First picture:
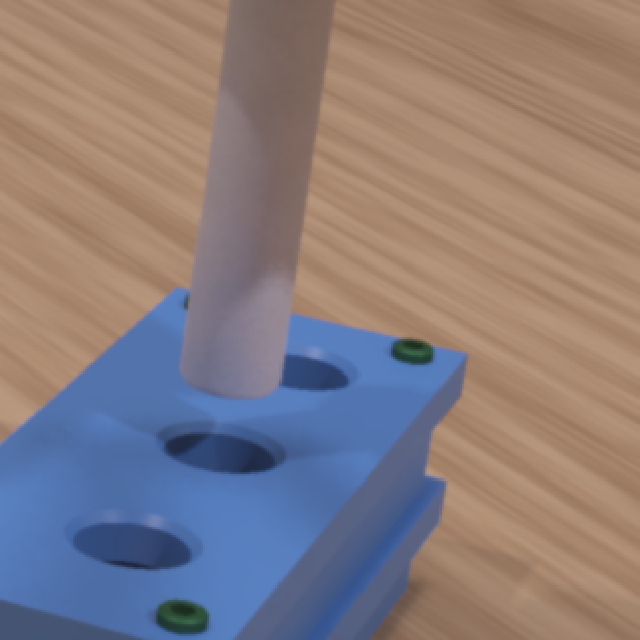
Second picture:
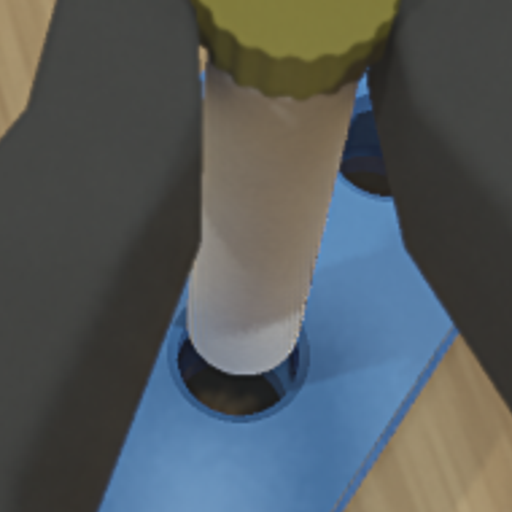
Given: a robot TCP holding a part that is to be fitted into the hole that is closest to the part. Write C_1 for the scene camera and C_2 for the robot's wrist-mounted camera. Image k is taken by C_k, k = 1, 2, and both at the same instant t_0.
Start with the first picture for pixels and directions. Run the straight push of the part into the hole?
Yes. It's lined up and straight, so slide it straight in.
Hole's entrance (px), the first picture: (220,447)
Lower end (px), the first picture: (229,382)
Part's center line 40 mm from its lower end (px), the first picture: (276,39)
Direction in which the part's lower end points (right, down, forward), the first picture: [-0.06, 0.93, 0.36]
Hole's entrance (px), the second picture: (238,352)
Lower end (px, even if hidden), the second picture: (243,323)
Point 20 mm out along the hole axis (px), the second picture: (249,284)
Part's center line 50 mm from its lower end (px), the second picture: (277,99)
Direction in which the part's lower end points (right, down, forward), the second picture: [-0.01, 0.46, 0.89]
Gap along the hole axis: 7.8 mm
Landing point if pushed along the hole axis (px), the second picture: (239,348)
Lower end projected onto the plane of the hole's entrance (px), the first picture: (220,445)

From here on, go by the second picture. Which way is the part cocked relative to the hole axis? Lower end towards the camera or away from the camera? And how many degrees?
0°
